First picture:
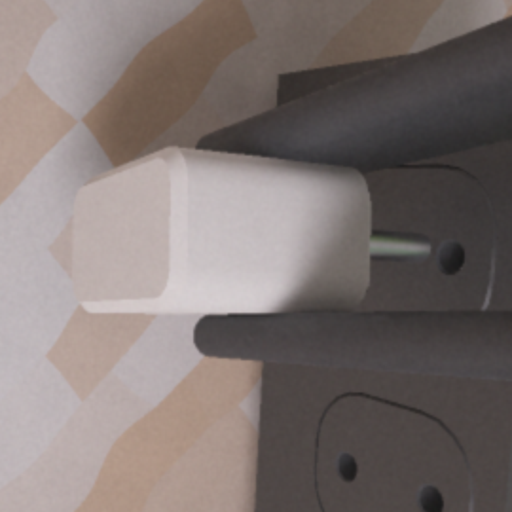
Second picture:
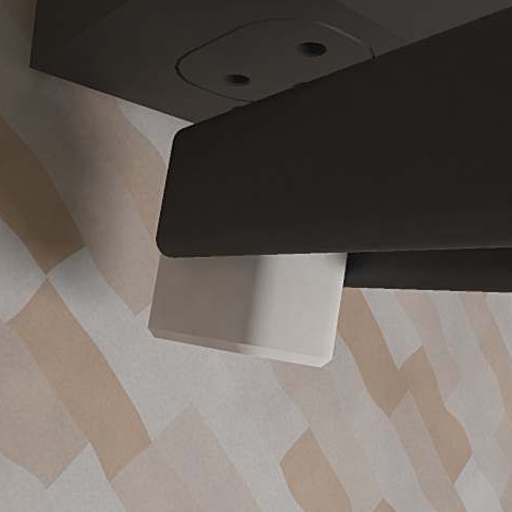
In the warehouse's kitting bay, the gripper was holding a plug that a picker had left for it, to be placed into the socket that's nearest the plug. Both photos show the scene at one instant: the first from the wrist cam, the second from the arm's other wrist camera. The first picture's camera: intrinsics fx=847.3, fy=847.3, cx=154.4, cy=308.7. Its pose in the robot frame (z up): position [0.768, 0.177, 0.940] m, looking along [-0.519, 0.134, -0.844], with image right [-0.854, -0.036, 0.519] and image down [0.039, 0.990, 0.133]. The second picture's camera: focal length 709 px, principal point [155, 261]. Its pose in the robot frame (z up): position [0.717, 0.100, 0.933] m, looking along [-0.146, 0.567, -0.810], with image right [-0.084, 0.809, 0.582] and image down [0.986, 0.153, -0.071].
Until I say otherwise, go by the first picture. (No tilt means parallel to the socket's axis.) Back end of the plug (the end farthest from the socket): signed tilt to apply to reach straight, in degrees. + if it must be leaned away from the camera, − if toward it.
-5°
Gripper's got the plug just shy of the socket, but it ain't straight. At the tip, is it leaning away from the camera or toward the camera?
Toward
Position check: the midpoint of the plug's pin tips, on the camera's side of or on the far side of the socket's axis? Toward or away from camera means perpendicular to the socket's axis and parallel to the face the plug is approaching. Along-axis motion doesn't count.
Camera's side
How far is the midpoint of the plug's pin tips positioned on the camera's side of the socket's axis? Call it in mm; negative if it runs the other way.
0.9
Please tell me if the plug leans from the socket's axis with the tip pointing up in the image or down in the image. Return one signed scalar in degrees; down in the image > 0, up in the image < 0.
3
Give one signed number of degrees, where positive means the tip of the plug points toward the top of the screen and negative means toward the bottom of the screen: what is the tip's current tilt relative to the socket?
-3
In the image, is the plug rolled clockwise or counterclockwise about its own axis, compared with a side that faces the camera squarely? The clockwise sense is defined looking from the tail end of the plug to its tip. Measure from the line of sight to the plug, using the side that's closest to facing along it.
Counterclockwise
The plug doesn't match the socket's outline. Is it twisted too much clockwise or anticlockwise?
anticlockwise
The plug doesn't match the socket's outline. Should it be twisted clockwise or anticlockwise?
clockwise
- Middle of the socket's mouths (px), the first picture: [402, 252]
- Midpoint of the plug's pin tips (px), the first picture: [379, 252]
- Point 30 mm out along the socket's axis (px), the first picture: [258, 253]
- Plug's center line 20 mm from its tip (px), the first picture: [274, 246]
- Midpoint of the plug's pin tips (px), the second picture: [272, 98]
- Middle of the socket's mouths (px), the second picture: [270, 66]
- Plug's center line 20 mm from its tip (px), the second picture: [254, 206]
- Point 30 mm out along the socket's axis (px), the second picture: [260, 226]
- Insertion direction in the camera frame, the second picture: [0.08, -0.99, 0.15]
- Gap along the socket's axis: 6.5 mm
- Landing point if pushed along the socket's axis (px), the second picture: [274, 64]
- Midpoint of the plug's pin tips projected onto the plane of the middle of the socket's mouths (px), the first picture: [407, 252]
